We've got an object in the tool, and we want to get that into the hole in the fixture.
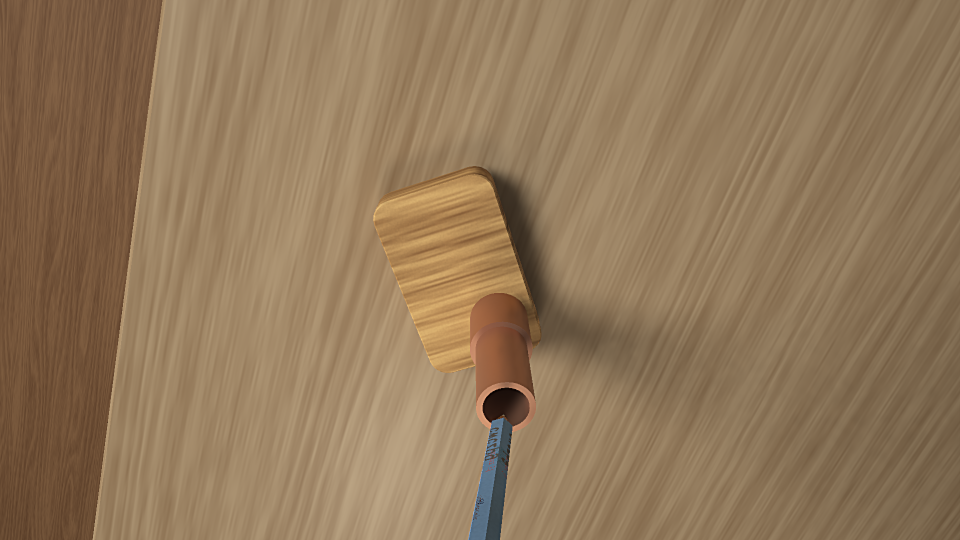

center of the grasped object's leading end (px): [503, 415]
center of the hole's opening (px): [506, 407]
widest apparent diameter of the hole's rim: 47 px
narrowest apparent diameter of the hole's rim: 39 px
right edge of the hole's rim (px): [529, 406]
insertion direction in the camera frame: [-0.01, -0.38, 0.92]
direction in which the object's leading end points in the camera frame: [0.09, -0.14, 0.99]
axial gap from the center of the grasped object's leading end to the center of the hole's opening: 4.5 mm
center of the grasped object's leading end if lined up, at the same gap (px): [506, 416]
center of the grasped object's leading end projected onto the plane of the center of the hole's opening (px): [502, 407]
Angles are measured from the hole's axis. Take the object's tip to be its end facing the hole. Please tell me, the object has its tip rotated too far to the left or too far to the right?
Too far to the right.
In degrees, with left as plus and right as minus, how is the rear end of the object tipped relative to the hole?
+5°
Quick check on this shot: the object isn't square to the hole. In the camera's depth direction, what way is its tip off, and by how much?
Away from the camera, 15°
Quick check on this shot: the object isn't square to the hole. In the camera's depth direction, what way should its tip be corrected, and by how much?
Toward the camera, 15°
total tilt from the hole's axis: 16°
